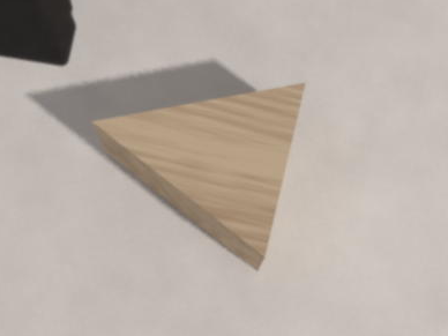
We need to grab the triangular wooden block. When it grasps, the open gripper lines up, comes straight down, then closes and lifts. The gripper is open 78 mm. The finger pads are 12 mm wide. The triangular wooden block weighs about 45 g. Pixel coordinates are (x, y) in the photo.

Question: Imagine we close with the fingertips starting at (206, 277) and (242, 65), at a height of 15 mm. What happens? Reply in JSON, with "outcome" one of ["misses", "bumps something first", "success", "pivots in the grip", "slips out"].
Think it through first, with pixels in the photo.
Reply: Way in: clear.
The fingers overlap it by 24 mm from their tips.
Width at the pads: 46 mm
Once gripped, the pads press on it about 25° from head-on.
Weight: about 45 g
Center of mass: (219, 166), 2 mm horizontally from the middle of where it's gripped
The pads can hold that.
Answer: {"outcome": "success"}
